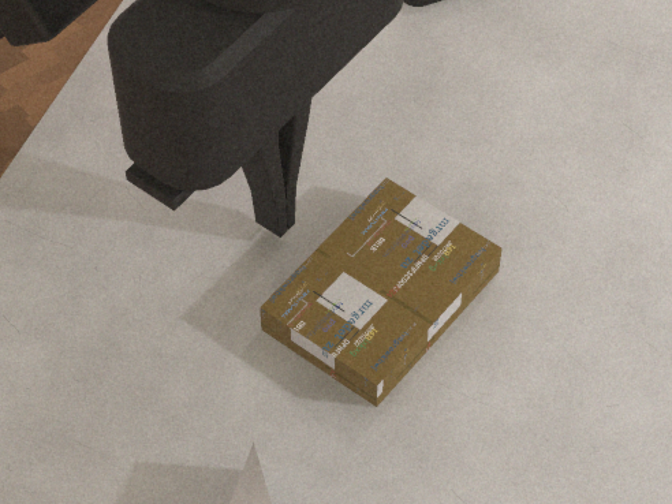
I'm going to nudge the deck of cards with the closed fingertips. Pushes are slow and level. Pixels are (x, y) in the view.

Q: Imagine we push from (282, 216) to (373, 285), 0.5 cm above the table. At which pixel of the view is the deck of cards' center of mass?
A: (381, 289)

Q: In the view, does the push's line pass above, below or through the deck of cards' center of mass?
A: Through it

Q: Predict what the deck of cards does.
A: It slides along with almost no turn.
